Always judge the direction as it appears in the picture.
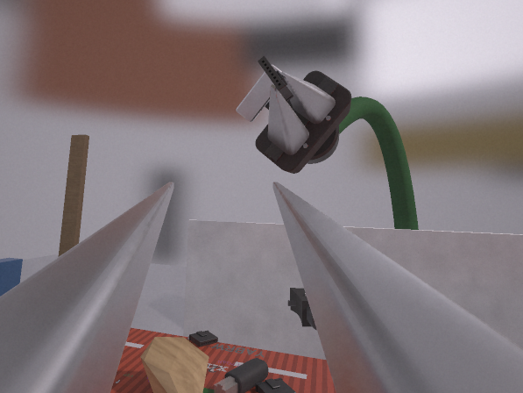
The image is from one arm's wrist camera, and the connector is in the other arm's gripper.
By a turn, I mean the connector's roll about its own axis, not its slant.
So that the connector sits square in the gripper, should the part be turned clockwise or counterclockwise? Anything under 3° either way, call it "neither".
counterclockwise

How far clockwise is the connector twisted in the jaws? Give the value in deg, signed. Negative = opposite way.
17
